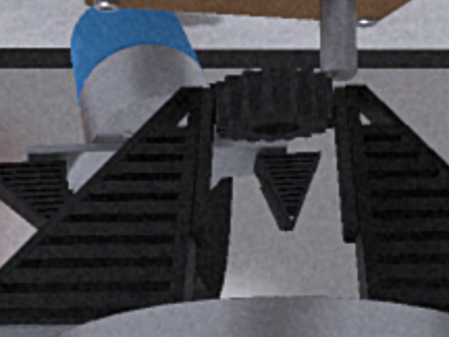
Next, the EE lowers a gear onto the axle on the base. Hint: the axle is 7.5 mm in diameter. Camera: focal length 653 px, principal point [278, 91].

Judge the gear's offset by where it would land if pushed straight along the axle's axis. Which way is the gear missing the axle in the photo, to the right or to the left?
It's missing it to the left.
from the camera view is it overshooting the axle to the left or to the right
to the left
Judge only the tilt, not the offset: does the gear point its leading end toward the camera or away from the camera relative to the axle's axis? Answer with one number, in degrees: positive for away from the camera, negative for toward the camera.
7
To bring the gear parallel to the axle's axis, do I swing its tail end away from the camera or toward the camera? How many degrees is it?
7° away
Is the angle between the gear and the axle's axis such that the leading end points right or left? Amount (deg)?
4° left
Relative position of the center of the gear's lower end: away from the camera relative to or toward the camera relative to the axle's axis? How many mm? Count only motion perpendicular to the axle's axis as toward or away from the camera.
Hard to tell from this view: probably between 13 mm toward and 3 mm toward. I'd look again from closer, or from another side.
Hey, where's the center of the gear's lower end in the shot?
[272, 85]
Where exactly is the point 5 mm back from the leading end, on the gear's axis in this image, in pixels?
[274, 111]
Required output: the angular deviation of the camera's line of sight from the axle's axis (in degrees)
80
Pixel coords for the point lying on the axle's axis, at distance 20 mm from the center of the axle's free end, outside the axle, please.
[341, 179]
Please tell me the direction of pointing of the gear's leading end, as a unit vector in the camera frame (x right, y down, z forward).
[-0.07, -0.95, 0.29]
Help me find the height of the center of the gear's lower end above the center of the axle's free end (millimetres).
3
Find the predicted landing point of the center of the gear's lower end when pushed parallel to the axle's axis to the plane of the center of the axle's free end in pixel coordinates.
[272, 70]
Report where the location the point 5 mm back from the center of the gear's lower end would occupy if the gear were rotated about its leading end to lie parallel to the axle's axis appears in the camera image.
[273, 112]
